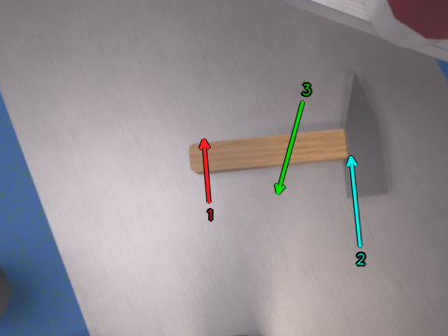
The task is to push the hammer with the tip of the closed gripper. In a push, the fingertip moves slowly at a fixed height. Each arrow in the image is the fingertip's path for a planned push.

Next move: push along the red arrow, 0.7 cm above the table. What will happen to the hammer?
It slides, and turns clockwise by about 15° (seen from above).

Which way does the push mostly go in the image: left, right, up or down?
up

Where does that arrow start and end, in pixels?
From (208, 201) to (203, 140)
